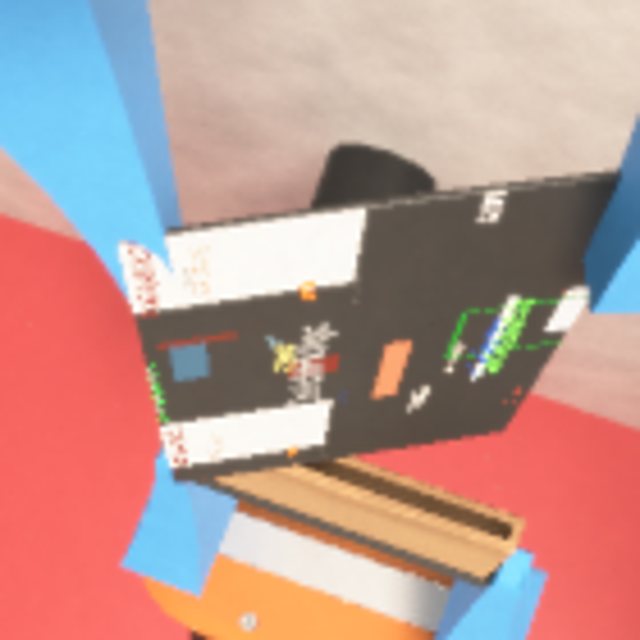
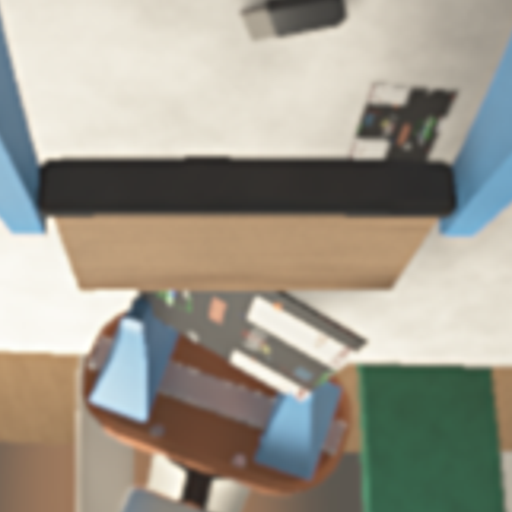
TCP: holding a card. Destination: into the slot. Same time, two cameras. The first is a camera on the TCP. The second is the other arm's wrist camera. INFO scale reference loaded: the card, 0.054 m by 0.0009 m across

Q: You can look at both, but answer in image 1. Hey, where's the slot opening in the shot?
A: [349, 474]

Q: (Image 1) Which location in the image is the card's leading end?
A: [341, 456]

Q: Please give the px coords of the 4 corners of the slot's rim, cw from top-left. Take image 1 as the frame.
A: [191, 408], [514, 524], [509, 541], [185, 424]

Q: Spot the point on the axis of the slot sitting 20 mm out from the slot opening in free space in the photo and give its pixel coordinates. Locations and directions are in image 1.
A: [353, 448]

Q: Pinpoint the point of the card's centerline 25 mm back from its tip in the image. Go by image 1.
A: [353, 406]

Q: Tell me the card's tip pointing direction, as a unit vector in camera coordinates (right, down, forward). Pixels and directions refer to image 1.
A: [-0.02, 0.33, 0.94]

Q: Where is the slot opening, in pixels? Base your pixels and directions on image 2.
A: [236, 276]

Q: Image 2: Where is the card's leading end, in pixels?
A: [246, 272]

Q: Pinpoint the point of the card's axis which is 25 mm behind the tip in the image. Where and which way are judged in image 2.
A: [236, 303]

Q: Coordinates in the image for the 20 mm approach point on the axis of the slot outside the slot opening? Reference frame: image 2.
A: [231, 310]

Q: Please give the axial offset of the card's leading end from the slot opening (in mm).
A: 2.8

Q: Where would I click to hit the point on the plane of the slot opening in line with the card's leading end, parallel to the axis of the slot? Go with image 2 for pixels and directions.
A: [247, 267]

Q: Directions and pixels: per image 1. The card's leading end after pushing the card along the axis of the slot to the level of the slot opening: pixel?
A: [340, 459]

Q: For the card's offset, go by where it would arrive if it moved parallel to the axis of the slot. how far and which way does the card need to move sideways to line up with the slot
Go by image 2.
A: 1.7 mm left

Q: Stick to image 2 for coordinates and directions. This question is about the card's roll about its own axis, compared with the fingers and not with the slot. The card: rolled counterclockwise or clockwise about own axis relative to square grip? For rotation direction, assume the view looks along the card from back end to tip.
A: Counterclockwise

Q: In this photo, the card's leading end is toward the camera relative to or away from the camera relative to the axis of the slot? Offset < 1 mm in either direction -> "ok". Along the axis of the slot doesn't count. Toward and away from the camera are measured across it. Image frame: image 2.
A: Away

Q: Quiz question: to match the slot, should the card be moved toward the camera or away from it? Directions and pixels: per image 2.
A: Toward it

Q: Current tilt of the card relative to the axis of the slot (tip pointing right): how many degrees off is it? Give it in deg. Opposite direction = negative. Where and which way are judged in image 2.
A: +2

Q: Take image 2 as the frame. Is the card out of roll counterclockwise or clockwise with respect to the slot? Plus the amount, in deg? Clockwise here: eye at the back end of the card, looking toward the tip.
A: 30° counterclockwise

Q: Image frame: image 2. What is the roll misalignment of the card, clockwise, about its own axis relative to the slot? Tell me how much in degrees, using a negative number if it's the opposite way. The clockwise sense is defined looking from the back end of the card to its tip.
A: -30

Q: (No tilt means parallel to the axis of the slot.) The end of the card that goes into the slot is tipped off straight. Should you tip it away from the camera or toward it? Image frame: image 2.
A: away

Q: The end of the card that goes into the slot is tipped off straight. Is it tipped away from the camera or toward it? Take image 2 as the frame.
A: toward

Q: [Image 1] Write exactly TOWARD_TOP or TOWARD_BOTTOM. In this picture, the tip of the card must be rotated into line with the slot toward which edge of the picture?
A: TOWARD_TOP

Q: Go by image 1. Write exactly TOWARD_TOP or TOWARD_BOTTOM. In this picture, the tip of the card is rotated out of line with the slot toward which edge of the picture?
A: TOWARD_BOTTOM
